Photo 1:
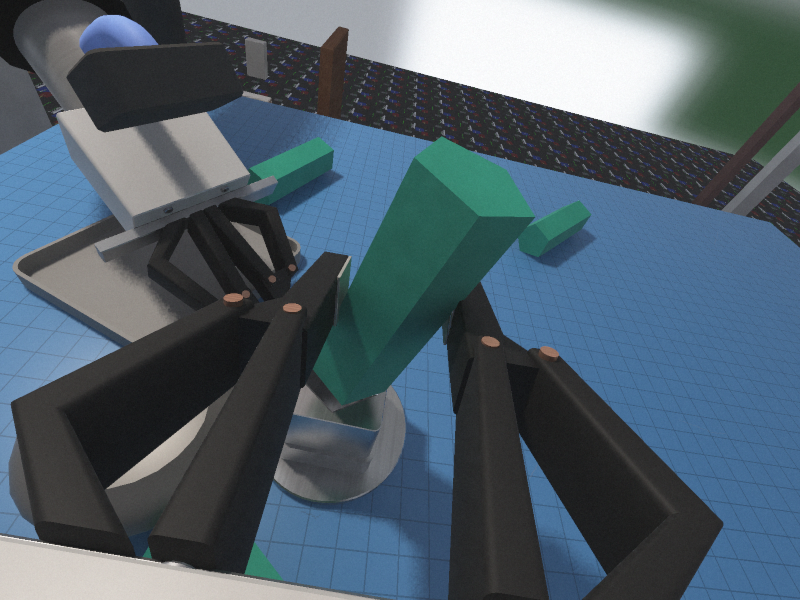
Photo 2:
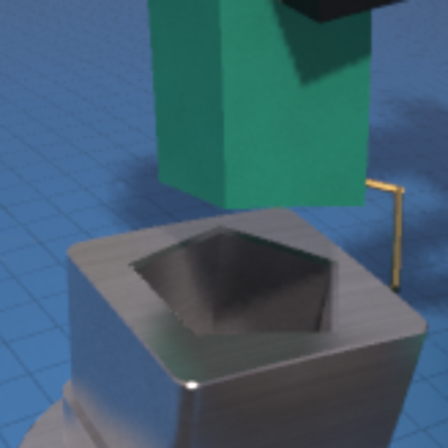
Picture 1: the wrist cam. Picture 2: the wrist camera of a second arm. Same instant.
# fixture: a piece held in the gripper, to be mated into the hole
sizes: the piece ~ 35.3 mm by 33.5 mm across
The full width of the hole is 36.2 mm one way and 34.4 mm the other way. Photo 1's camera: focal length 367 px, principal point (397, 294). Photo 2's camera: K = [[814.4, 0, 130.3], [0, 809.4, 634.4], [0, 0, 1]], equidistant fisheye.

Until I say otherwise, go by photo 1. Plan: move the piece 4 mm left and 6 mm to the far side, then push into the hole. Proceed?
No. Tilt the piece's back end 12° left, pivoting on its tip. Then make that move, and push it straight in.
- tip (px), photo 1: (351, 368)
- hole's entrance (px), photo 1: (341, 375)
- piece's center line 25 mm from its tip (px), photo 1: (370, 338)
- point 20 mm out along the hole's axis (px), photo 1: (346, 352)
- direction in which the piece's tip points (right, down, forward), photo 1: [-0.40, 0.62, 0.68]
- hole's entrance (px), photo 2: (244, 279)
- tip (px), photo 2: (269, 183)
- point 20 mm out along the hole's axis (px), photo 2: (257, 176)
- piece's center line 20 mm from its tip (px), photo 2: (269, 68)
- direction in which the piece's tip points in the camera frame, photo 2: [0.07, 0.70, 0.72]
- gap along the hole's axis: 16 mm
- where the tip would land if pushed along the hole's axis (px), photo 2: (259, 263)
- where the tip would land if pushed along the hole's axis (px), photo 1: (347, 386)
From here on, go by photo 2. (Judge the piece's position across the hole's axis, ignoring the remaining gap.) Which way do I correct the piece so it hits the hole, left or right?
left
